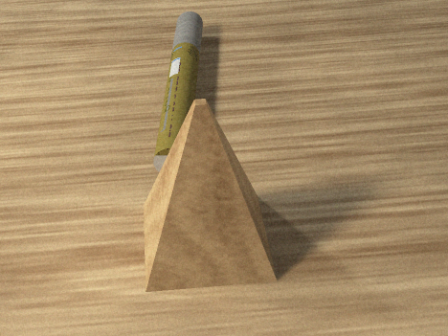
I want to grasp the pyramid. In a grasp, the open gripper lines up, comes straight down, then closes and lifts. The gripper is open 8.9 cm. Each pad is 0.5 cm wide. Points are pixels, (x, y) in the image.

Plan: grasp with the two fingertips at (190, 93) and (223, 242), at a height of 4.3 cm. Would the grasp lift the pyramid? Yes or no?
Yes
